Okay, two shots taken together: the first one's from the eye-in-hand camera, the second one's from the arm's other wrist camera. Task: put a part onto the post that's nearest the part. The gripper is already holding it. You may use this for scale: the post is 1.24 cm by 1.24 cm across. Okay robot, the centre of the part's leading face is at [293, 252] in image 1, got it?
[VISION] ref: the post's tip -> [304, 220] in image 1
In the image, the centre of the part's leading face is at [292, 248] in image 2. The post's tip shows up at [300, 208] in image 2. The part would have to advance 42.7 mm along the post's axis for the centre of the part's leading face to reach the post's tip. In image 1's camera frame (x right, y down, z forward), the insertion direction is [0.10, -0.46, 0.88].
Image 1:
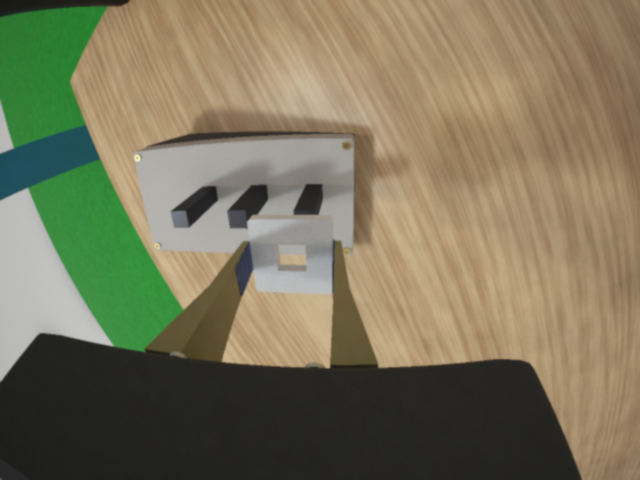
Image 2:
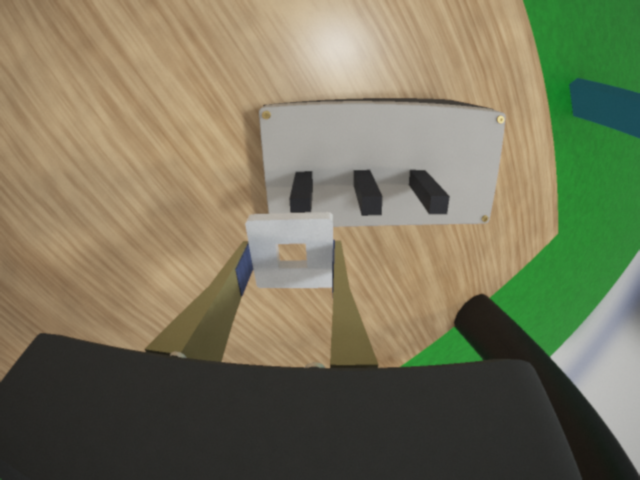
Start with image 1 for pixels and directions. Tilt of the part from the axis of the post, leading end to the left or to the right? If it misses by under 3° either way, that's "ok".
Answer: ok

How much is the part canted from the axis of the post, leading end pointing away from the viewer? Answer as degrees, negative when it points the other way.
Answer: +3

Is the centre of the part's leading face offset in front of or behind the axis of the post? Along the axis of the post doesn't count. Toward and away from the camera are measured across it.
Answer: In front

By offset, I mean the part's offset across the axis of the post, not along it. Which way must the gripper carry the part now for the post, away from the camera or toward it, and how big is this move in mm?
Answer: Away from the camera, 2.4 mm.

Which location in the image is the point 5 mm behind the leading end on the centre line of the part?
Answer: [291, 256]

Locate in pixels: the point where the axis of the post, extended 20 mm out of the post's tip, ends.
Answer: [298, 234]

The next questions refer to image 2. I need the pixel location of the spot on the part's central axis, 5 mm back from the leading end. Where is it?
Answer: [291, 254]

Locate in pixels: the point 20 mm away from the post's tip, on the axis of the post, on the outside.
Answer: [298, 223]

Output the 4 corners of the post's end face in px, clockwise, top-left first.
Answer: [289, 198], [310, 198], [311, 217], [290, 217]

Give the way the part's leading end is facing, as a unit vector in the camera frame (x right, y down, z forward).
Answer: [0.02, -0.53, 0.85]

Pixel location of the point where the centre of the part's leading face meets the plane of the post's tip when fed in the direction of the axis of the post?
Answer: [298, 211]

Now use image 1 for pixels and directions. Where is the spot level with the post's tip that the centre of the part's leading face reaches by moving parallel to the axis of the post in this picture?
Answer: [306, 217]
